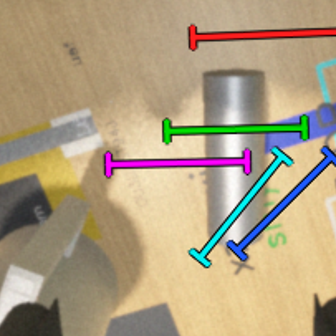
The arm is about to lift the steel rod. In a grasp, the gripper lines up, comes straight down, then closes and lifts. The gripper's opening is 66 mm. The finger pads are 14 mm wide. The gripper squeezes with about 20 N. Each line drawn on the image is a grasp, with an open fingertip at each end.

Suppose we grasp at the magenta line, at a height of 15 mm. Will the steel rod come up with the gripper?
No.
